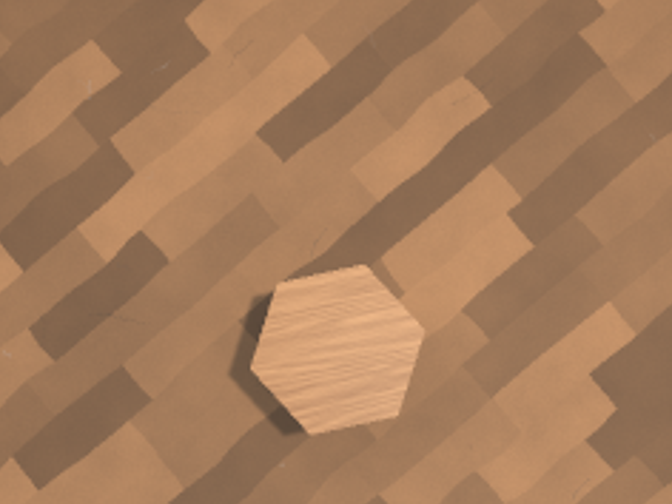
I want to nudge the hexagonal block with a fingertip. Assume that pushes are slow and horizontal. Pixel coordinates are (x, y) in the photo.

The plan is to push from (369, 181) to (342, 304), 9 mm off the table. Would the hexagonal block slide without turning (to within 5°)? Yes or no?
Yes
